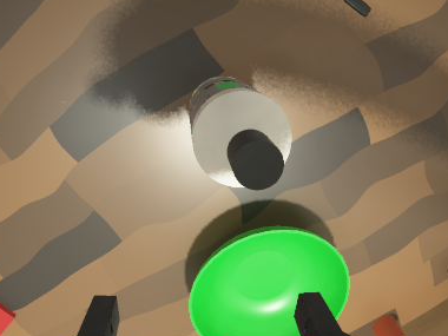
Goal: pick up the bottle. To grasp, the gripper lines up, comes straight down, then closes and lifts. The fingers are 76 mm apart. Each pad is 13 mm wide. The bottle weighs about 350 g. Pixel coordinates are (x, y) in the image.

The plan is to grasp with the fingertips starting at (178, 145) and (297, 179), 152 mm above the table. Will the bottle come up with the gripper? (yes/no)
yes
